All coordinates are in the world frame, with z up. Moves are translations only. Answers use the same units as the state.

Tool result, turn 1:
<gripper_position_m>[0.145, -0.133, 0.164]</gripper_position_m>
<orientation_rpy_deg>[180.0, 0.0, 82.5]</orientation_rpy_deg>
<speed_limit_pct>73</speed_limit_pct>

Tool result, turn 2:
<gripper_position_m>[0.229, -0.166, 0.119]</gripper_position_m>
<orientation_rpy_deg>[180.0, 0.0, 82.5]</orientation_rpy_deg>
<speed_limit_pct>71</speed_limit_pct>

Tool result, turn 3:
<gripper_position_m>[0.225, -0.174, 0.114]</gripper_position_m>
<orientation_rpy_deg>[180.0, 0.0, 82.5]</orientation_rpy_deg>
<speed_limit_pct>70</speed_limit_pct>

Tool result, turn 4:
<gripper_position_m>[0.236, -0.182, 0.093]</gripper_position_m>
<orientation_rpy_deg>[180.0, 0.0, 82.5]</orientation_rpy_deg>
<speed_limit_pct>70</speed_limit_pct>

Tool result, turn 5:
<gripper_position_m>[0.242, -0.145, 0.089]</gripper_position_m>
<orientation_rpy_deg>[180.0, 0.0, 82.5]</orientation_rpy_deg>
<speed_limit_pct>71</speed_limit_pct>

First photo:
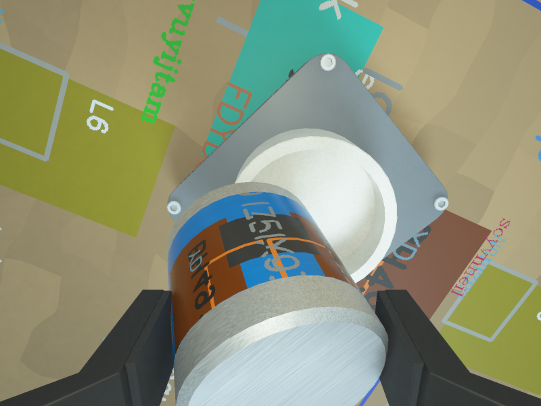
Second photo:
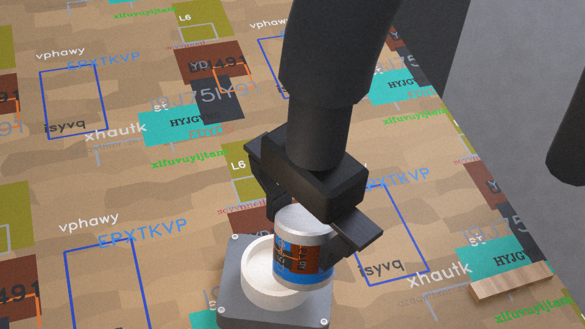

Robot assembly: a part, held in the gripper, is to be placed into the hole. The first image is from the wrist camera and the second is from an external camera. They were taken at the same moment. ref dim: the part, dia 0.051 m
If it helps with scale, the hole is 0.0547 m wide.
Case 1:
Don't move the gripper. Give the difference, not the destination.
[0.000, 0.000, 0.000]

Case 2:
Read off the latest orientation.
[180.0, 0.0, 82.5]
